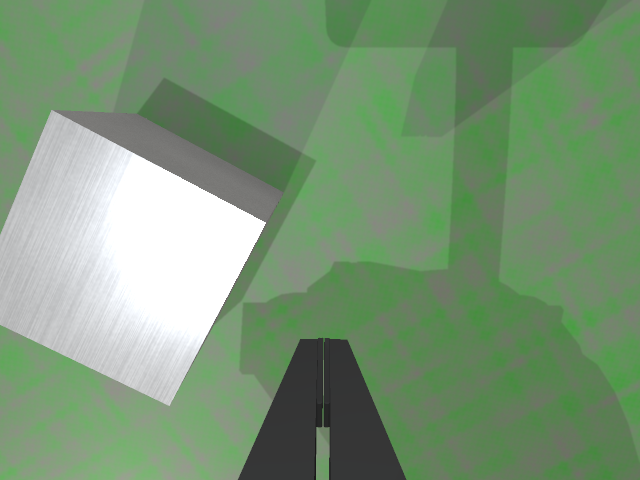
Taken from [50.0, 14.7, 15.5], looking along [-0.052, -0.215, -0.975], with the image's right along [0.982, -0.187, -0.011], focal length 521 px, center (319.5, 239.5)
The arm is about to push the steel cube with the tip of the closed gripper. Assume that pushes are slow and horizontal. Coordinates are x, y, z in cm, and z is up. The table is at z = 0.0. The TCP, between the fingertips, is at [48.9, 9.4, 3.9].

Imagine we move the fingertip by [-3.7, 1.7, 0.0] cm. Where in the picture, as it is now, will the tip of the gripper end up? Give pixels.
[156, 311]

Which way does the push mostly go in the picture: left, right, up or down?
left

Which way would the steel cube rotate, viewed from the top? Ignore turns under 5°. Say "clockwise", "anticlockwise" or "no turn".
clockwise

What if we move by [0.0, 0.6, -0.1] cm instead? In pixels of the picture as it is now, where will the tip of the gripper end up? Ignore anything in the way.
[319, 326]

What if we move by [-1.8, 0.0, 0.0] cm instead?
[252, 362]
